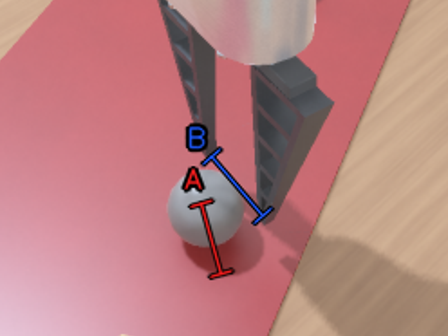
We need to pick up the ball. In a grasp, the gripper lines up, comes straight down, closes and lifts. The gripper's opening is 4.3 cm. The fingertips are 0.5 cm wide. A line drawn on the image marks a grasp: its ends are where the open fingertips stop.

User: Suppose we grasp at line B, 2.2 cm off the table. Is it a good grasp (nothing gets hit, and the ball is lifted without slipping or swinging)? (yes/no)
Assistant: no
